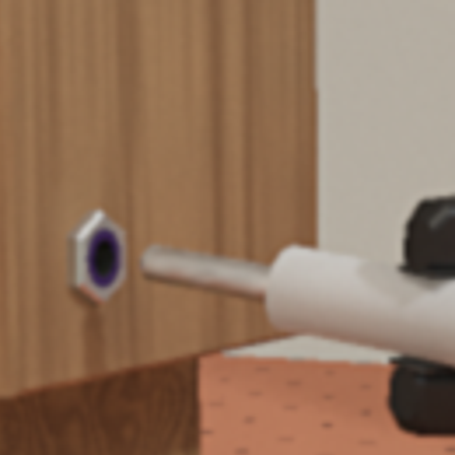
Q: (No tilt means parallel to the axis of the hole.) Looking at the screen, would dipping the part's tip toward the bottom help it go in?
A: Yes
